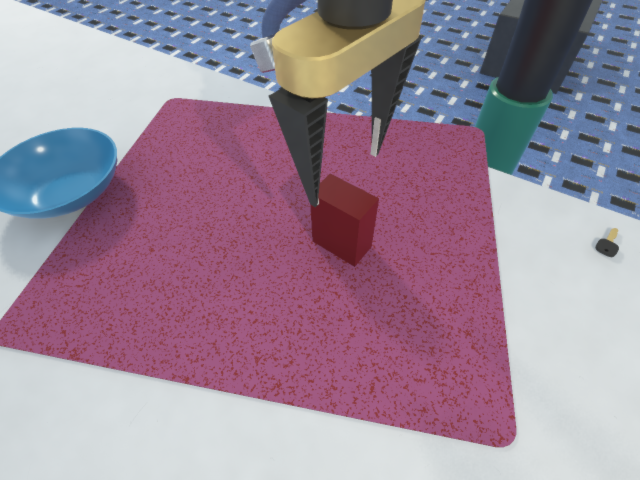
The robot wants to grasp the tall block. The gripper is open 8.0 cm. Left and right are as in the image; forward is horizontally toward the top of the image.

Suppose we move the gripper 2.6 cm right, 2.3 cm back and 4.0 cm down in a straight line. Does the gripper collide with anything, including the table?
No
